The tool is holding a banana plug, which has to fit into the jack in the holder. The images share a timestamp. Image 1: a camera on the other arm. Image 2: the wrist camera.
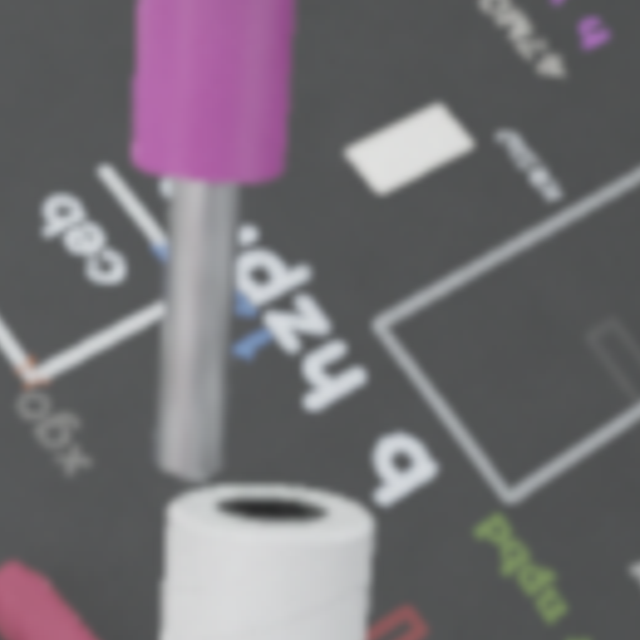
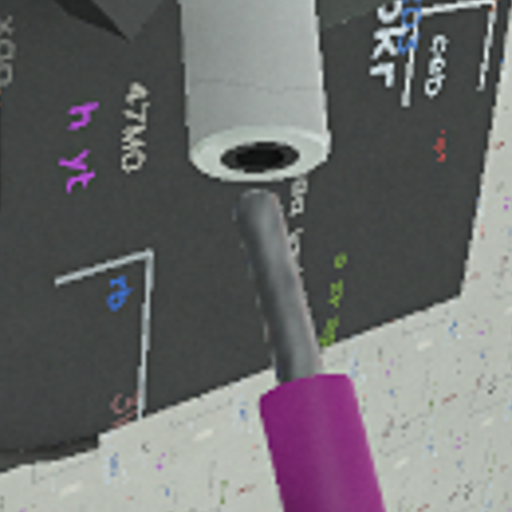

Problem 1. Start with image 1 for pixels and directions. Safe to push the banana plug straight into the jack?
No. Swing the banana plug's tail end 11 degrees away from the camera, pivoting on its tip. Shift the banana plug 0.0048 m right and 0.0023 m toward the camera. Then slide it straight in.
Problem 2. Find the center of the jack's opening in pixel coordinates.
[271, 509]
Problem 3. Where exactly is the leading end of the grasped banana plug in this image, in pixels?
[188, 470]
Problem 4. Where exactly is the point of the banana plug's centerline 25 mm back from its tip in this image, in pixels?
[214, 34]
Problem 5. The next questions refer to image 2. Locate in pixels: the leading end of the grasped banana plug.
[254, 197]
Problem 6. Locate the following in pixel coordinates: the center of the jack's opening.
[260, 157]
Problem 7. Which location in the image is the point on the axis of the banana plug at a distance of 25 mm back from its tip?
[325, 474]
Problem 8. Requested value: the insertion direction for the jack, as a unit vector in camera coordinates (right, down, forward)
[-0.03, -0.99, 0.14]
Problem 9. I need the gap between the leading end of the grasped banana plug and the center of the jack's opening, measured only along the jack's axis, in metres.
0.0014 m
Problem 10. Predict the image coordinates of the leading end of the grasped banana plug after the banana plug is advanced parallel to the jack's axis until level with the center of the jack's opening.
[252, 181]
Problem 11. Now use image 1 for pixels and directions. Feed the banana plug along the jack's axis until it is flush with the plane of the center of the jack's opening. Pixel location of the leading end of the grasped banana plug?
[187, 495]
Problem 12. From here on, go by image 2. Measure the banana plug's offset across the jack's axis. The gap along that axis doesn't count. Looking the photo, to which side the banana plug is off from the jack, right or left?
Left
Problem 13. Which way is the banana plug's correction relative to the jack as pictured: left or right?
Right
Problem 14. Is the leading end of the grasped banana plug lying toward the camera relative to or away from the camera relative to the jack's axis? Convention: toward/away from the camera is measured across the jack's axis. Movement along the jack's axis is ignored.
Away
